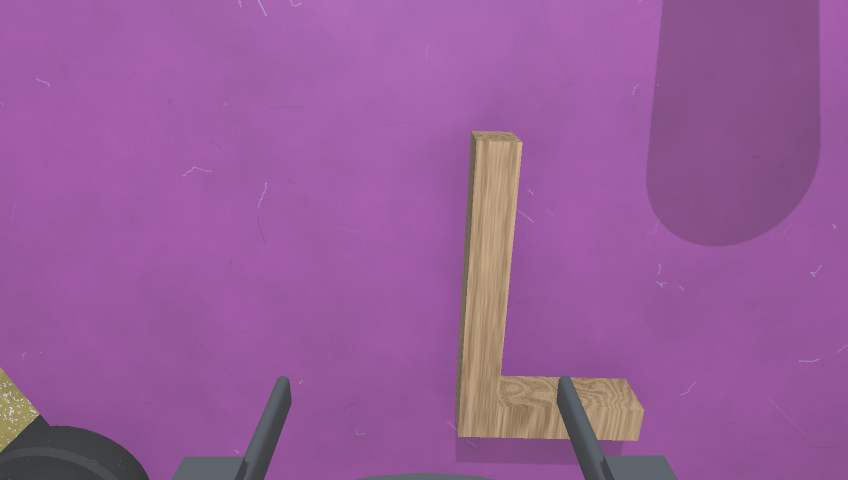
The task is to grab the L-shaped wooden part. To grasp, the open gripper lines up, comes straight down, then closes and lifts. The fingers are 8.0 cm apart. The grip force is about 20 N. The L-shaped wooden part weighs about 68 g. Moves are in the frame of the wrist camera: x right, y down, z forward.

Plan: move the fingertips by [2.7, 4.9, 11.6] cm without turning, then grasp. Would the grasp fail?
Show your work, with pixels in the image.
Open fingertips: [398, 421] and [552, 420]
Their height above the table: 2.1 cm
Way in: a finger hits the L-shaped wooden part at [557, 435].
Answer: Yes
